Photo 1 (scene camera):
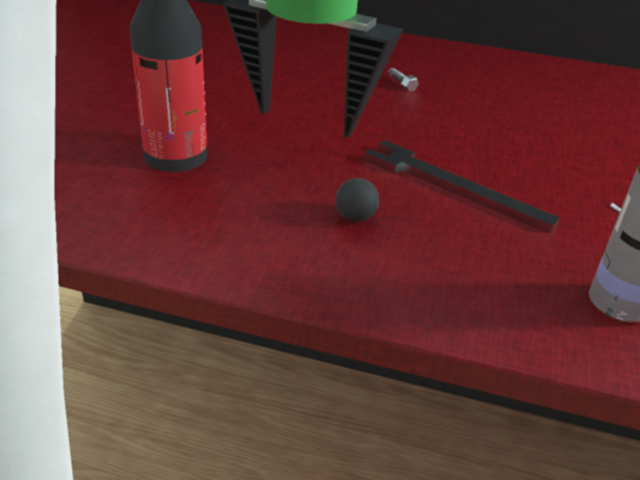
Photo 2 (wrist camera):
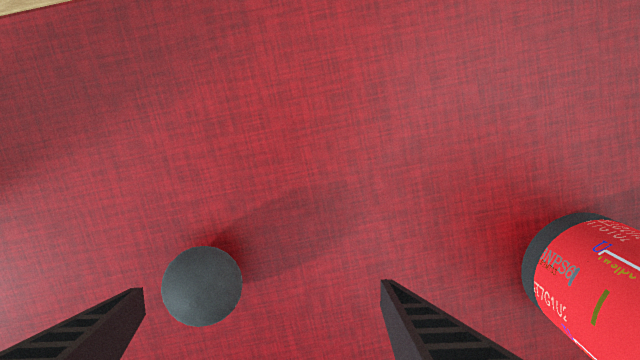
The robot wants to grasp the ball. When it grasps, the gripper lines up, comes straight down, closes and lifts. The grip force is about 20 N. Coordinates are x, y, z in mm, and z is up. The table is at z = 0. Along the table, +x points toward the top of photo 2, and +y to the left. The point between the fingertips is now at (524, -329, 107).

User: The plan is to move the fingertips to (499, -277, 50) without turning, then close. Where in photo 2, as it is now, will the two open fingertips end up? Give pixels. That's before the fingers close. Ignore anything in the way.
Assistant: (79, 294) and (246, 288)

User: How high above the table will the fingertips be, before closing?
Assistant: 50 mm

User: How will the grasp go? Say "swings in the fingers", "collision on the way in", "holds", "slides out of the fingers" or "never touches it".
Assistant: never touches it

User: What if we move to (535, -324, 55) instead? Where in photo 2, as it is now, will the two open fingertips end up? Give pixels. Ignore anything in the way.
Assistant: (173, 221) and (350, 216)

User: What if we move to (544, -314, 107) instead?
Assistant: (88, 244) and (333, 237)

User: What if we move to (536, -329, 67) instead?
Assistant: (177, 227) and (364, 221)
